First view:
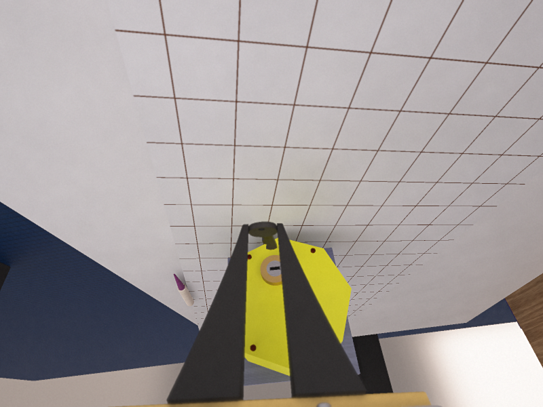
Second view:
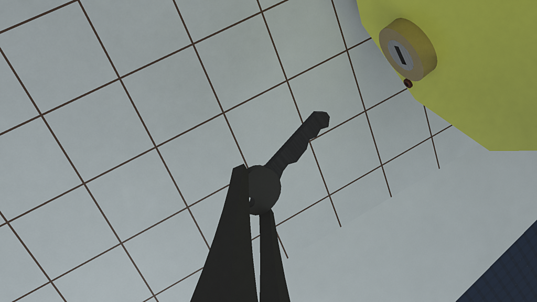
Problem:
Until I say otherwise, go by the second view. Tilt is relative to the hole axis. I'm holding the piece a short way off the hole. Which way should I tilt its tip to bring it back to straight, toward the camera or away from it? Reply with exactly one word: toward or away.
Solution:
toward
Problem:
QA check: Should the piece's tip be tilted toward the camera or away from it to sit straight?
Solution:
The tip should be tilted 5° toward the camera.
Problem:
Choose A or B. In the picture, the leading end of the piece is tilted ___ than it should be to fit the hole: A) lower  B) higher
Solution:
B
